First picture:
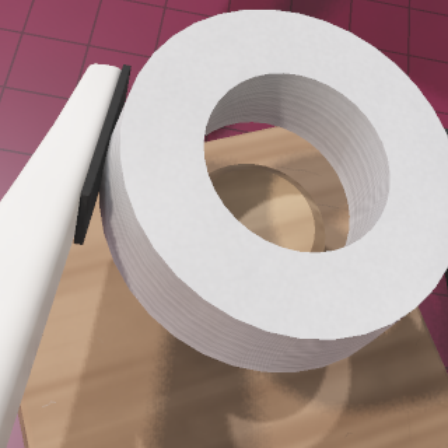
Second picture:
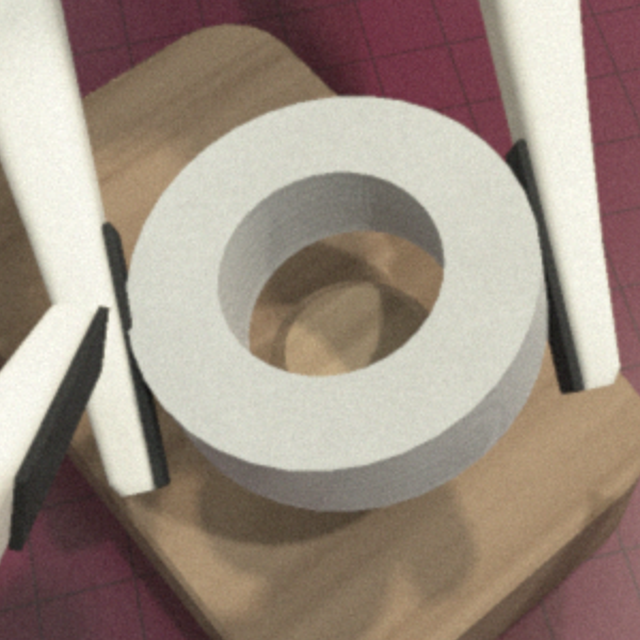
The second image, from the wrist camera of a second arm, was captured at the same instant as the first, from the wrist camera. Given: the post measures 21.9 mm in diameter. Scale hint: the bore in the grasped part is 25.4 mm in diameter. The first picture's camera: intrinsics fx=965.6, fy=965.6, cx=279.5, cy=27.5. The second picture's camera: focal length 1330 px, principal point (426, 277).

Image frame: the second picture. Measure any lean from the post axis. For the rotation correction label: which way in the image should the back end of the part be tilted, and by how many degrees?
Right, 9°
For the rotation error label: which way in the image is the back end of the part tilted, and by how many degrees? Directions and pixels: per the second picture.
Left, 9°
